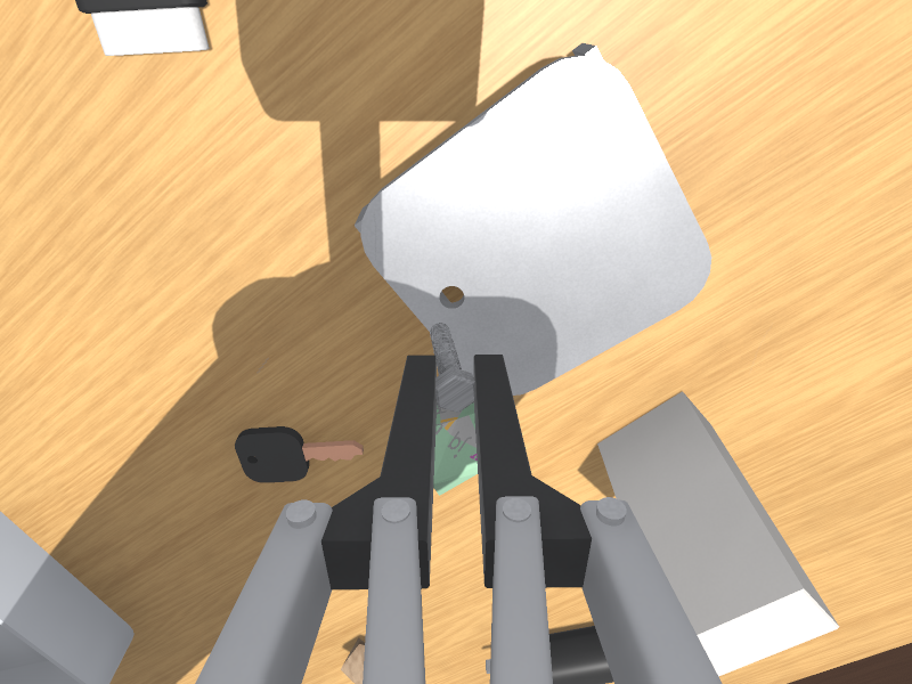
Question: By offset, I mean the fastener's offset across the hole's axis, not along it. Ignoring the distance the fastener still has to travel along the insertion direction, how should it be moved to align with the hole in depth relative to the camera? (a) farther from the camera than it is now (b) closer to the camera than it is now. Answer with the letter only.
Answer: b
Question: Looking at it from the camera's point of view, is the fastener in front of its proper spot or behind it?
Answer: behind
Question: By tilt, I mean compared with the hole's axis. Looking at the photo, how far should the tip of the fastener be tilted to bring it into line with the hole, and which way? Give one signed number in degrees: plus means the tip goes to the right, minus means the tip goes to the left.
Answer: 8°
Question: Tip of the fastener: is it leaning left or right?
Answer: Left.
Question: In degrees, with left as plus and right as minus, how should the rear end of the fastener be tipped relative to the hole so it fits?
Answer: +8°
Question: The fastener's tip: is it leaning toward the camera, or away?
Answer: away
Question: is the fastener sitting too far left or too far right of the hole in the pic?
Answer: too far left
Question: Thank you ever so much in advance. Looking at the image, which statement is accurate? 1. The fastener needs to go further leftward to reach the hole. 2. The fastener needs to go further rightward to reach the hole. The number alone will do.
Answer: 2
